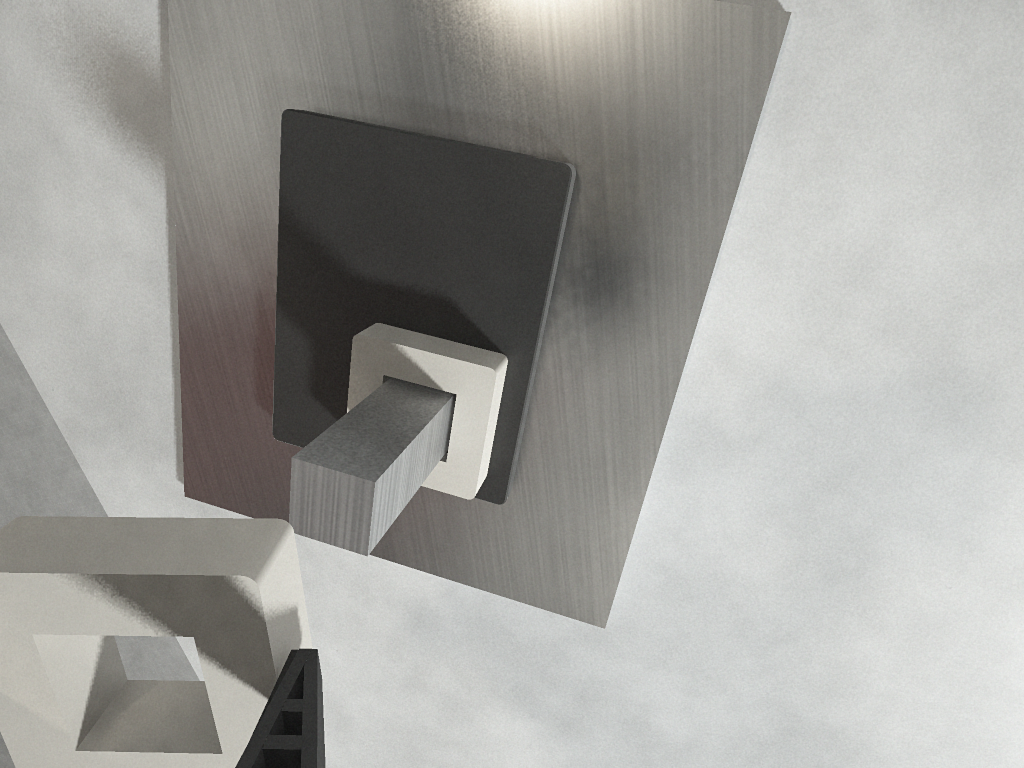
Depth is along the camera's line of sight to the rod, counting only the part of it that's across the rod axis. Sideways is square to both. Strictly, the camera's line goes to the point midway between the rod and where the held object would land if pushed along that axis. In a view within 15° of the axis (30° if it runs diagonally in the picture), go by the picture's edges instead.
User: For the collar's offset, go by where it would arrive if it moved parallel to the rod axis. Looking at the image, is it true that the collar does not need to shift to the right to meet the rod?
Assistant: No
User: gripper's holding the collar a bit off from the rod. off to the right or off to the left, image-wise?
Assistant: to the left
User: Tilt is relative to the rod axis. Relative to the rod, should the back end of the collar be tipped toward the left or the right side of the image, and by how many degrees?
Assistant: Toward the left side, 10 degrees
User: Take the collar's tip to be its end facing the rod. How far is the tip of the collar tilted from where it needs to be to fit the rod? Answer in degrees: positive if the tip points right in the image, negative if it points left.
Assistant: -10°
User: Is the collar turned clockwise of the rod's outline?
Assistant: No.
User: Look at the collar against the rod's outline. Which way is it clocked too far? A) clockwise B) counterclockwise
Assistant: B
